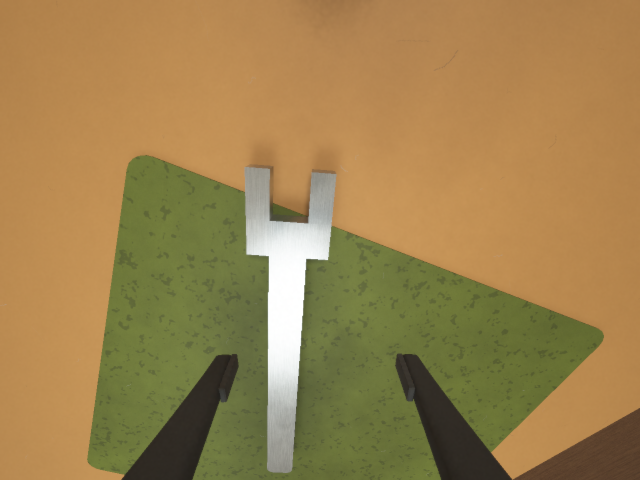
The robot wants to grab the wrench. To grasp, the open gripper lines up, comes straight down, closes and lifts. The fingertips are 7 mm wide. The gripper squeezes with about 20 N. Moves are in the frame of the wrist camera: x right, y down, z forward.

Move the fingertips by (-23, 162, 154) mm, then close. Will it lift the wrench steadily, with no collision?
No

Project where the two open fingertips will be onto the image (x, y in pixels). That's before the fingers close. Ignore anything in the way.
(261, 451) and (329, 450)

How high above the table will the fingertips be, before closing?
5 mm

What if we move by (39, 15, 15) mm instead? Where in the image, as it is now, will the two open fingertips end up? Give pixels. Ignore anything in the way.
(327, 375) and (466, 375)

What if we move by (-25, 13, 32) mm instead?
(210, 357) and (334, 356)

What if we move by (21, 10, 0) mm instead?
(285, 381) and (442, 381)

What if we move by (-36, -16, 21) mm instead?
(180, 310) and (314, 310)

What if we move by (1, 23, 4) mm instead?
(244, 407) and (396, 407)

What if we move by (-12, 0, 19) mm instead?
(225, 343) and (361, 342)

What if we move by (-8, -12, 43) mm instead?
(247, 307) and (362, 307)
